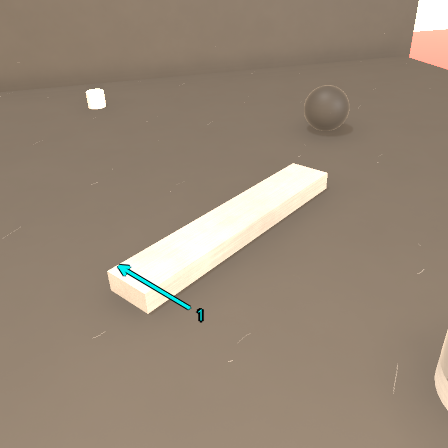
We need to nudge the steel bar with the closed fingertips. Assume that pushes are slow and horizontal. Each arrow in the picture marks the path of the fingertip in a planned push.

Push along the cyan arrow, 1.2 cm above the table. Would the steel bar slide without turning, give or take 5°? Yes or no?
No
